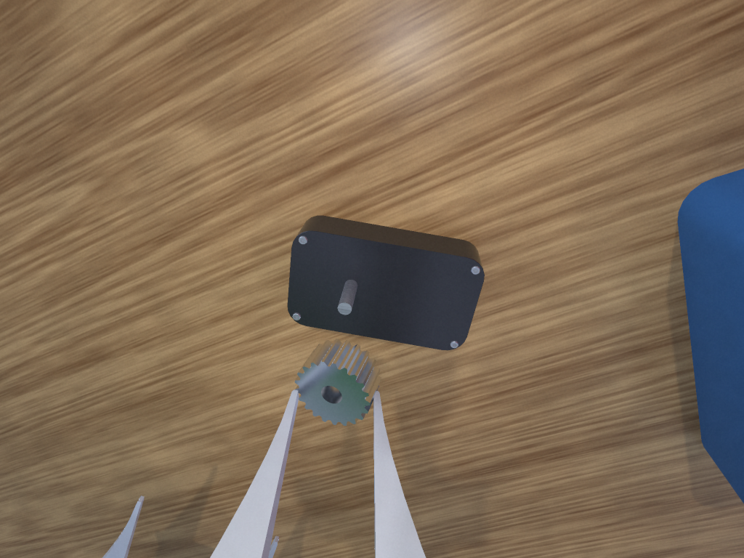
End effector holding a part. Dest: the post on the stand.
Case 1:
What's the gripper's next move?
Tilt the part's back end 11.3° to the right and 2.9° nearer to the camera, pivoting on its leading end. Move the part 6.3 mm to the left and 2.9 mm further from the camera. Then slide it straight on.
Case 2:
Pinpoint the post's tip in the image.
(344, 308)
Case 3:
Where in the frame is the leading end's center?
(345, 370)
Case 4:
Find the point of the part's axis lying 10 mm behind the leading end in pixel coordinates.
(335, 388)
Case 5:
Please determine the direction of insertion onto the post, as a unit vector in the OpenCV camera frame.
[0.09, -0.46, 0.88]
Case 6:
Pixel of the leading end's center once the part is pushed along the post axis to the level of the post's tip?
(359, 306)
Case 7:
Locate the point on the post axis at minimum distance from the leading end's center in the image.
(326, 372)
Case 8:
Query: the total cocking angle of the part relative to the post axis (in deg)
11.7
